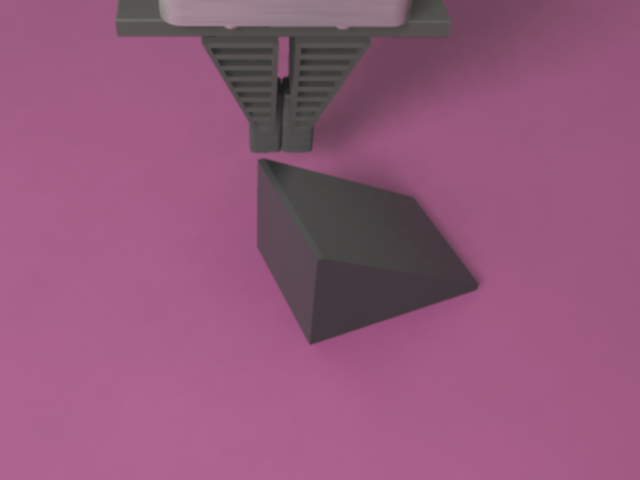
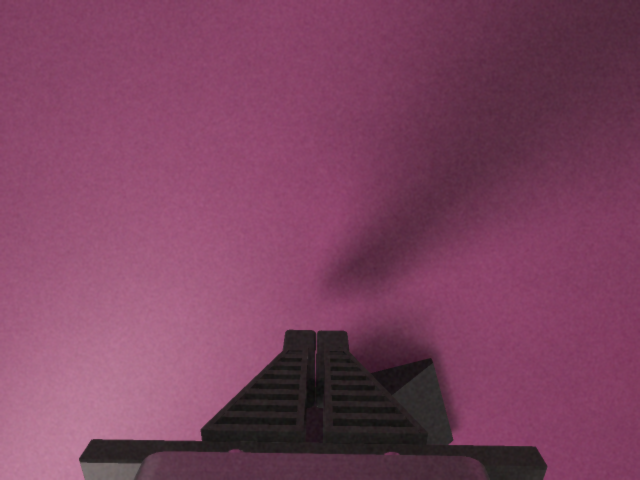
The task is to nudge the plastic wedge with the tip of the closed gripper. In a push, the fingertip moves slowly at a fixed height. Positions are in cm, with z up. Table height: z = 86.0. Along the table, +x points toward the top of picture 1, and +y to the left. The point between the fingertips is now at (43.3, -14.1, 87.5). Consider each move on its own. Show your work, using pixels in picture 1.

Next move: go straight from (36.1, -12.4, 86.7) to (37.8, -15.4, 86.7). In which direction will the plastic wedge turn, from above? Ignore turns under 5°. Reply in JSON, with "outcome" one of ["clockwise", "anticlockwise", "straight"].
Center of mass: (345, 247)
Path: (215, 312) to (315, 273)
Looking along the push, its line passes 0.1 cm right of the center of mass.
That leaves almost no lever to turn it.
Answer: {"outcome": "straight"}

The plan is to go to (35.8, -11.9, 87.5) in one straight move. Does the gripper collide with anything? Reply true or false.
Path of the gripper's tip: (280, 142) to (196, 302)
Height above the table: 1.5 cm to 1.5 cm
After 2.8 cm, a finger hits the plastic wedge at (298, 168).
Answer: true
